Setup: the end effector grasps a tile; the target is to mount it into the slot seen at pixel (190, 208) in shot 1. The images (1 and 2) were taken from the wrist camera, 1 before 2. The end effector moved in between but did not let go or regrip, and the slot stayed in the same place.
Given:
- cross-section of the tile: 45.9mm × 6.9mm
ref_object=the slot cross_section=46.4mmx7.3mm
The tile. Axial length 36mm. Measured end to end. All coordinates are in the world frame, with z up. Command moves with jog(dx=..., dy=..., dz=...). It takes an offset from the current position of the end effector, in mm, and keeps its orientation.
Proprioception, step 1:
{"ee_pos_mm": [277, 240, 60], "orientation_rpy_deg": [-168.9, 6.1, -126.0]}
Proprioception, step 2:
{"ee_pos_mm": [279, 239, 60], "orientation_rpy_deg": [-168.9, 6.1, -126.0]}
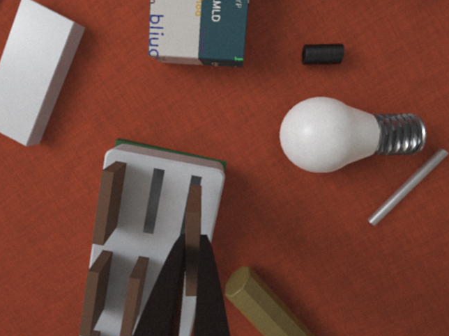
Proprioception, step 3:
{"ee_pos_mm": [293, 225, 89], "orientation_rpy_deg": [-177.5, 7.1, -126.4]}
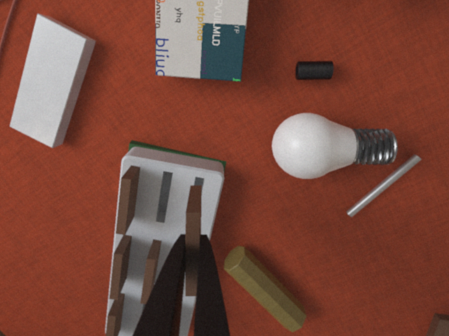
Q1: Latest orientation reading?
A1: [-177.5, 7.1, -126.4]
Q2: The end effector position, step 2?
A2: [279, 239, 60]
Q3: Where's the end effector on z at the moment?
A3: 89 mm
